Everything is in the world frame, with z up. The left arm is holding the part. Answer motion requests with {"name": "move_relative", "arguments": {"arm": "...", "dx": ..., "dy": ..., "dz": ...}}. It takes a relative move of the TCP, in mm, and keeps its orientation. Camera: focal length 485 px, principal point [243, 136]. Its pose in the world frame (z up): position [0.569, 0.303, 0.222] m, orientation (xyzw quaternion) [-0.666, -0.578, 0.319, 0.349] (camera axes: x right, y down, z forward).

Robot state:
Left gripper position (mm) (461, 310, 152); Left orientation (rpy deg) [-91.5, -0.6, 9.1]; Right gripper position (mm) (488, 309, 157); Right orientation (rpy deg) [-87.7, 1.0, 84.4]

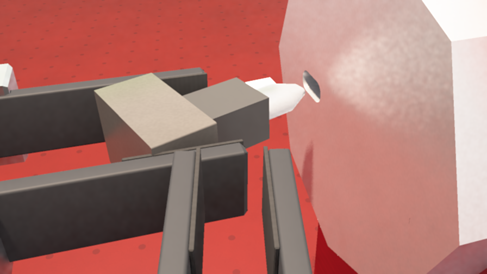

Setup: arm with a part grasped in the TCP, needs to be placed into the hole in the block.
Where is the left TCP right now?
(461, 310, 152)
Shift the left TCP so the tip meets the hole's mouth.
{"name": "move_relative", "arguments": {"arm": "left", "dx": -6, "dy": 5, "dz": -2}}
